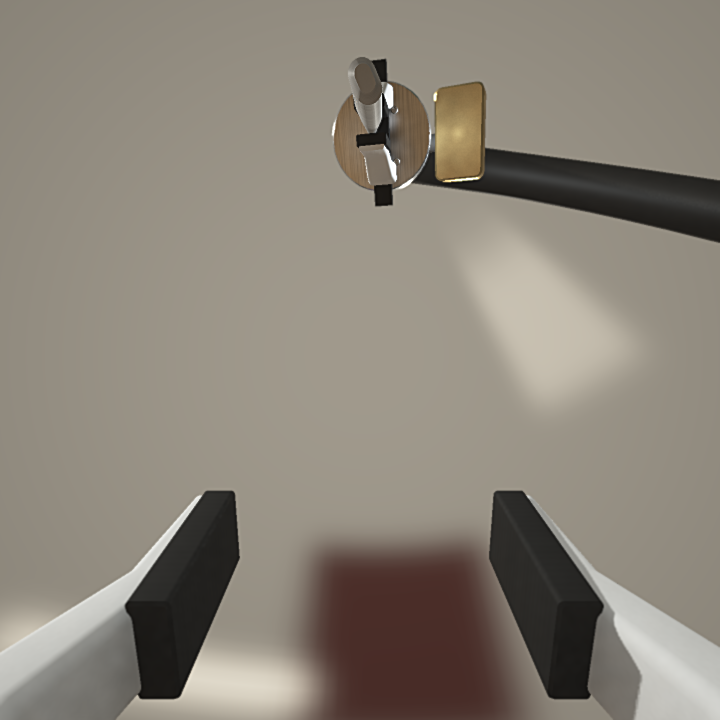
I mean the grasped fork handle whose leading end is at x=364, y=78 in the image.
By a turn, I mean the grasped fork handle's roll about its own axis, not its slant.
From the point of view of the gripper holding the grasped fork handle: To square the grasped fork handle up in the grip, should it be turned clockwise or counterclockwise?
Counterclockwise
